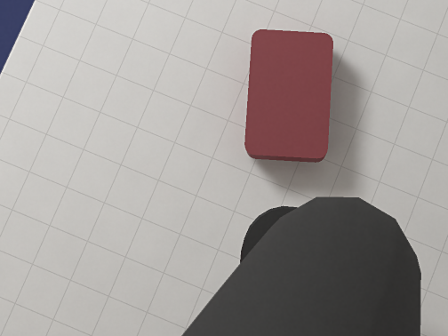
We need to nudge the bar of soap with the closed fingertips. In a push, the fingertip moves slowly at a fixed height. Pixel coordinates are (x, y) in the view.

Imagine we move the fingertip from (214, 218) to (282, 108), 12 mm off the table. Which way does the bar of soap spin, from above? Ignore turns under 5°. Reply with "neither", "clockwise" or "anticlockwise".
neither
